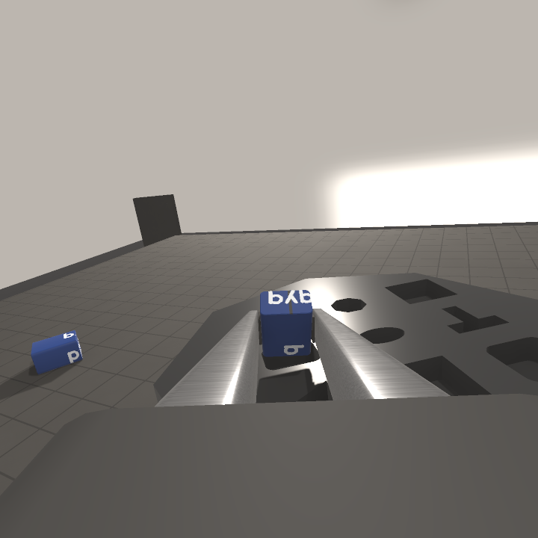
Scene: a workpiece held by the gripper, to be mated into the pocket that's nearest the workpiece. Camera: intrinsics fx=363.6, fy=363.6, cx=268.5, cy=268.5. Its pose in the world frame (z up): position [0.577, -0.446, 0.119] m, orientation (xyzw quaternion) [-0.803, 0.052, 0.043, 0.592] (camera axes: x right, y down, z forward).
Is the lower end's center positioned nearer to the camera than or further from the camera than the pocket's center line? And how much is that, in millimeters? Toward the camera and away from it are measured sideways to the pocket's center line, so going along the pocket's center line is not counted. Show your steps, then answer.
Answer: Lower end at (285, 343), pocket at (290, 354)
Gap along the axis ≈ 8.2 mm
Pushed straight in, it lands at (287, 358)
Its miss has a component of 3.3 px nearer to the camera
Scale that way ≈ 1.06 px/mm
Offset = 3.3 / 1.06 = 3.1 mm
So: nearer, 3.1 mm
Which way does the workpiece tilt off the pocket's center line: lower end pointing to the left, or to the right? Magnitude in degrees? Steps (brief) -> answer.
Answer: Lower end at (285, 343)
20 mm back along its center line: (285, 313)
If it were straight, that would be at (281, 306)
The difference has a component of 3.7 px to the right
At about 2.14 px/mm, that's 3.7 / 2.14 = 1.7 mm
Its upper end leans asin(1.7 / 20) = 5° that way, so its lower end points to the left
So: left, 5°
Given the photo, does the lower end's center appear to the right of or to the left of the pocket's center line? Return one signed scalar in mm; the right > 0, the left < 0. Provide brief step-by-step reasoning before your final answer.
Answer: Lower end at (285, 343), pocket at (290, 354)
Gap along the axis ≈ 8.2 mm
Pushed straight in, it lands at (287, 358)
Its miss has a component of 2.9 px to the left
Scale that way ≈ 1.99 px/mm
Offset = 2.9 / 1.99 = 1.5 mm
So: -1.5
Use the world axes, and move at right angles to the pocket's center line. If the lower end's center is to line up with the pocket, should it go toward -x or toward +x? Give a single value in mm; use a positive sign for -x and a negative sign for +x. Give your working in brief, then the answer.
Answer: Move to the right ≈ 1.5 mm, along [1.00, -0.02, 0.00]
Move further from the camera ≈ 3.1 mm, along [0.02, 1.00, 0.00]
x: 1.5 × 1.0 + 3.1 × 0.02 = 1.6 mm
So: -1.6
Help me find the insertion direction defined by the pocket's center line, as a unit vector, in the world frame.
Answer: [0.00, 0.00, -1.00]
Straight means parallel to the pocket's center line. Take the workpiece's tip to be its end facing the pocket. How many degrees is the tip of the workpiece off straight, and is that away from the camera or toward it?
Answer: 19°, away from the camera
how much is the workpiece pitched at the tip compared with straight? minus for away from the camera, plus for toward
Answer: -19°
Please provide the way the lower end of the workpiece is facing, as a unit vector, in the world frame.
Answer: [-0.08, 0.32, -0.94]
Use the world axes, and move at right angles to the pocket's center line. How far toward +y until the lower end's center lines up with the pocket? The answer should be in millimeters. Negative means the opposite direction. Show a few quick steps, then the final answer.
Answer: Move to the right ≈ 1.5 mm, along [1.00, -0.02, 0.00]
Move further from the camera ≈ 3.1 mm, along [0.02, 1.00, 0.00]
y: 1.5 × -0.02 + 3.1 × 1.0 = 3.1 mm
So: 3.1
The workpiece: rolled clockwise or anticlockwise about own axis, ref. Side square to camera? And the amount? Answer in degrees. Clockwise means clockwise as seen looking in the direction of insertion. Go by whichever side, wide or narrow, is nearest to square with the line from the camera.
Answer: anticlockwise, 3°
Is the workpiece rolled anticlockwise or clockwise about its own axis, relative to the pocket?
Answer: clockwise
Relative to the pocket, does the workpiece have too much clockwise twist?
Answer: Yes.
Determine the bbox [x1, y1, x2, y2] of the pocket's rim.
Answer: [260, 339, 323, 371]
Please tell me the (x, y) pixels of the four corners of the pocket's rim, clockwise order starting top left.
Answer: (260, 350), (310, 339), (323, 359), (267, 371)
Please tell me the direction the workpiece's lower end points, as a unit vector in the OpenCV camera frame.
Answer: [0.03, 0.81, 0.59]
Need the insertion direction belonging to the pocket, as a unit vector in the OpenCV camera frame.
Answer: [0.13, 0.95, 0.30]
